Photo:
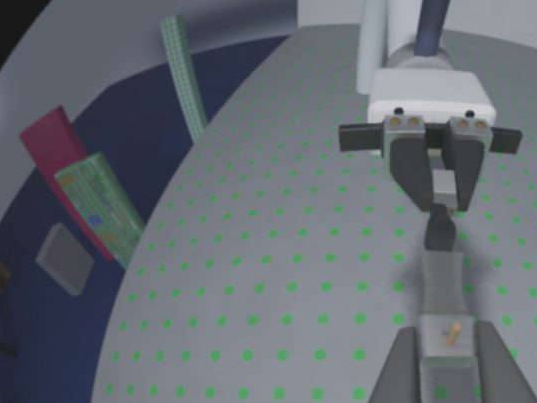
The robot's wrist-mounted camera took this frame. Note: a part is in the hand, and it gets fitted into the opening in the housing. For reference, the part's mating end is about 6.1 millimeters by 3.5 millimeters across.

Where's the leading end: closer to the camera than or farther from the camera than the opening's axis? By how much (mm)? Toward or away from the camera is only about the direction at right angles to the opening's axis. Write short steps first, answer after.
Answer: Leading end at (438, 206), opening at (445, 211)
Gap along the axis ≈ 0.1 mm
Pushed straight in, it lands at (438, 205)
Its miss has a component of 6.3 px closer to the camera
Scale that way ≈ 1.91 px/mm
Offset = 6.3 / 1.91 = 3.3 mm
Answer: 3.3 mm closer
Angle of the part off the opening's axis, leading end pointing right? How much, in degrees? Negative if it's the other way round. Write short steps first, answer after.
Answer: Leading end at (438, 206)
50 mm back along its center line: (445, 325)
If it were straight, that would be at (445, 325)
The difference has a component of 0.0 px left
At about 3.47 px/mm, that's 0.0 / 3.47 = 0.0 mm
Its rear end leans asin(0.0 / 50) = 0° that way
Answer: 0
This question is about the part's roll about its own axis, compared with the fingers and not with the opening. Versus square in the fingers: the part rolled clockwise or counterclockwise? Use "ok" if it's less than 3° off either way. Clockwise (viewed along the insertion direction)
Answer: Clockwise
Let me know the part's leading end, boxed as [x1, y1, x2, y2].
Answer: [430, 202, 445, 209]
